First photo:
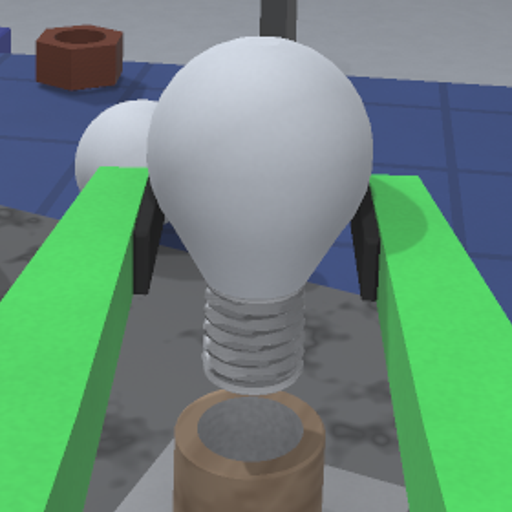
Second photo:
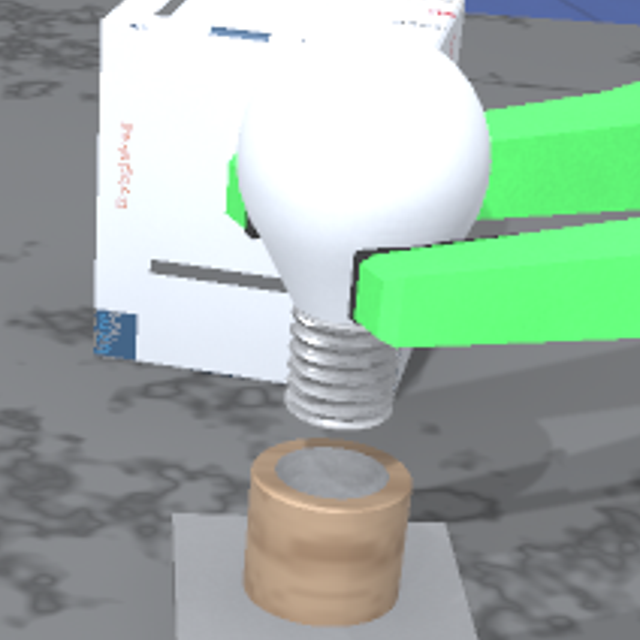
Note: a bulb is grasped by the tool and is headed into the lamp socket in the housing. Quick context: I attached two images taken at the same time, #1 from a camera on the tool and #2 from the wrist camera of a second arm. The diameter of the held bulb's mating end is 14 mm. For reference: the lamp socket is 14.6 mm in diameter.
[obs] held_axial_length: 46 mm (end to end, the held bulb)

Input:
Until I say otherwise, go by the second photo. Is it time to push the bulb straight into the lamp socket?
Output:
Yes. It's lined up and straight, so push it straight in.
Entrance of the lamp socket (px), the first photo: (250, 427)
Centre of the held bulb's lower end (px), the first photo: (252, 368)
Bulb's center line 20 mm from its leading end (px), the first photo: (257, 231)
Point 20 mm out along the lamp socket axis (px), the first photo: (255, 293)
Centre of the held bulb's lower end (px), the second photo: (338, 408)
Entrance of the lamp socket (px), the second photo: (332, 472)
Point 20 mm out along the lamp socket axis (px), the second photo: (346, 325)
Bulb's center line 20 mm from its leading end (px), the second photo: (353, 255)
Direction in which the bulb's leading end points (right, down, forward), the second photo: [-0.07, 0.83, 0.56]
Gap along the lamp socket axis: 9.0 mm
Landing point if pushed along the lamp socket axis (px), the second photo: (332, 472)
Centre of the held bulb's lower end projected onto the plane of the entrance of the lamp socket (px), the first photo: (250, 427)
